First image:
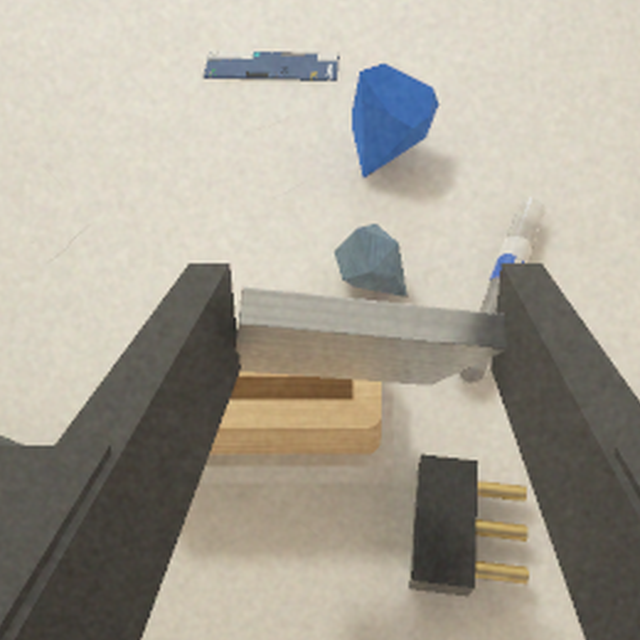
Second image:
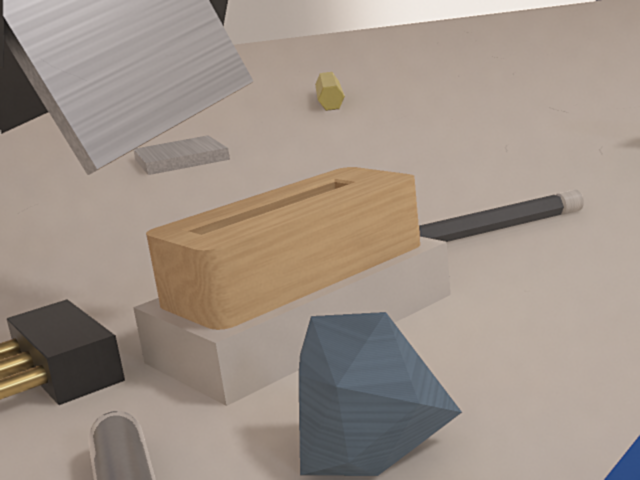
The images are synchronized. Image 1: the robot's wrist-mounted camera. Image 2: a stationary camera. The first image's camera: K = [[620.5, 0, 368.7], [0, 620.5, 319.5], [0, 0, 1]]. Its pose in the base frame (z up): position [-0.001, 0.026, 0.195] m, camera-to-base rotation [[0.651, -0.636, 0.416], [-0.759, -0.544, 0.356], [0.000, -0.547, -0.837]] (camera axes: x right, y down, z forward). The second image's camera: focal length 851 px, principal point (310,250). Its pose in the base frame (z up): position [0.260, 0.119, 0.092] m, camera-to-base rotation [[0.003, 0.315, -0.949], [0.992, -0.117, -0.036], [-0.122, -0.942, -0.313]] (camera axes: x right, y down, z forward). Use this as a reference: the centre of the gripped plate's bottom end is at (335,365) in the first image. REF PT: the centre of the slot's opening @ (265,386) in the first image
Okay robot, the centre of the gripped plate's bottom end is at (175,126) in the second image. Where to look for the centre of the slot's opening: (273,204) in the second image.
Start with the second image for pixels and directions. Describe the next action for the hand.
Swing the gripped plate's top 21.0° right and 7.8° towards the camera, pivoting on its lower end. Shift the gripped plate 21.6 mm right and 6.2 mm away from the camera. Then guide it straight in.
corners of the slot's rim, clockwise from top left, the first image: (180,375), (353,375), (353,399), (175,399)
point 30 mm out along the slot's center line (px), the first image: (249,331)
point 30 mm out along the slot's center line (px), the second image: (257,91)
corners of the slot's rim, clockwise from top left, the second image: (185,229), (334,179), (352,182), (202,233)
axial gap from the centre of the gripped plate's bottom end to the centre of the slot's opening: 25.0 mm
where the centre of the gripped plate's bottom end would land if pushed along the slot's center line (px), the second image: (191,223)
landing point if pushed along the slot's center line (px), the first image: (339,408)
